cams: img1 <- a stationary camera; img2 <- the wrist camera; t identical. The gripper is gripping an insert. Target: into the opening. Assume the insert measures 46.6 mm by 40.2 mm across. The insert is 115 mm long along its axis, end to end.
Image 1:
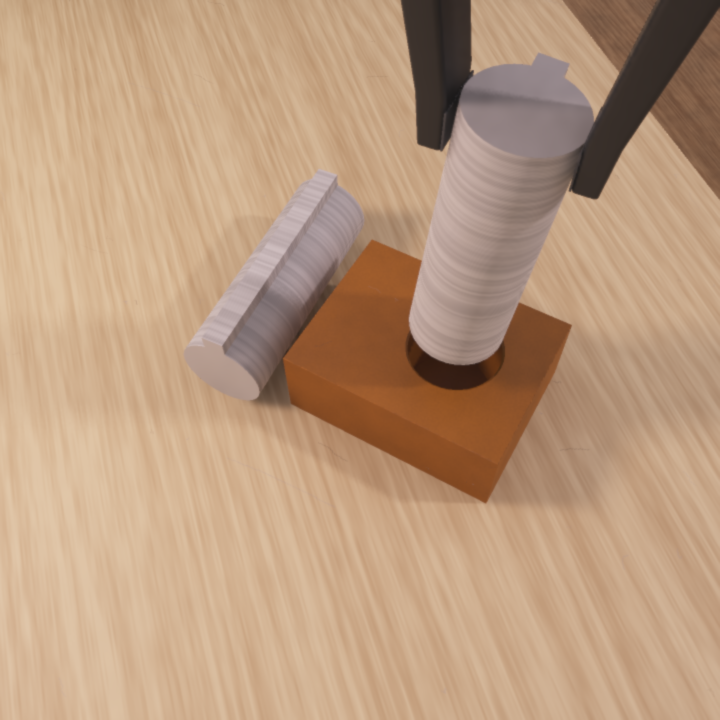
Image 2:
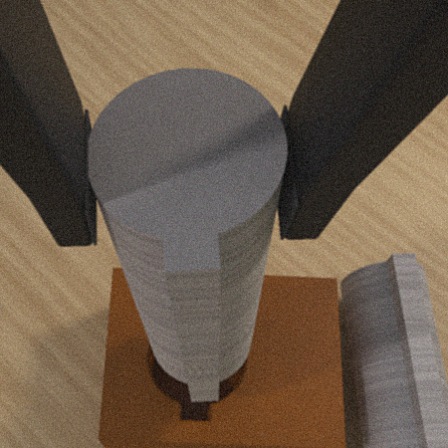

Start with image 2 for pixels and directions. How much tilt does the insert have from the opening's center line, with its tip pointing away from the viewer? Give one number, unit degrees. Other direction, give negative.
2
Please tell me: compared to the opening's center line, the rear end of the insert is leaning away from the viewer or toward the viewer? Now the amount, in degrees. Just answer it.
Toward, 2°
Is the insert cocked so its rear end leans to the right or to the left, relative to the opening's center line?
Left
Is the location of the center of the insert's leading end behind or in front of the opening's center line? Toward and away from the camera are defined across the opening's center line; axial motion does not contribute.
Behind
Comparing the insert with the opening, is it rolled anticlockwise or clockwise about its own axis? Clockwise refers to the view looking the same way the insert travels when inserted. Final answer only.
Anticlockwise
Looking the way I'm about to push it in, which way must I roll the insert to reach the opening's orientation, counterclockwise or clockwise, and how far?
Clockwise, 5°.
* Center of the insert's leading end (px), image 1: (456,323)
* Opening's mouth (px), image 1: (455,347)
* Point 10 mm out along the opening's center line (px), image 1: (457,335)
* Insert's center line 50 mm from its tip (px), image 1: (481,247)
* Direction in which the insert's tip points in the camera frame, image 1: [-0.08, 0.52, 0.85]
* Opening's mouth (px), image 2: (197,358)
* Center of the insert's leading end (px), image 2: (201,336)
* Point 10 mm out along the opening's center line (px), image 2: (198,350)
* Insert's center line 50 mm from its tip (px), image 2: (196,284)
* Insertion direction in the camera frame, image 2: [-0.02, 0.30, 0.95]
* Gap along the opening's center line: 21.2 mm
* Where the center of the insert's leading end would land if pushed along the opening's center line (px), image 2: (197,353)
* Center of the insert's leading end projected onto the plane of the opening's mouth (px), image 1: (452,351)
